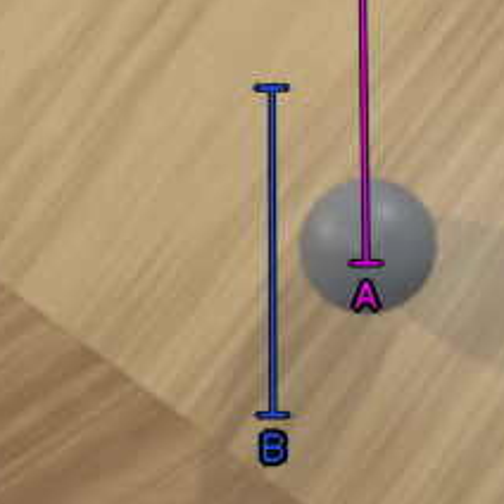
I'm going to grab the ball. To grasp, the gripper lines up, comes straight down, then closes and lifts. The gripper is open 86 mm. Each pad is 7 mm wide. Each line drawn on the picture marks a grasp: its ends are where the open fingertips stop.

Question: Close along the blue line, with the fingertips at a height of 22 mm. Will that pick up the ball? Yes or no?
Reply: No
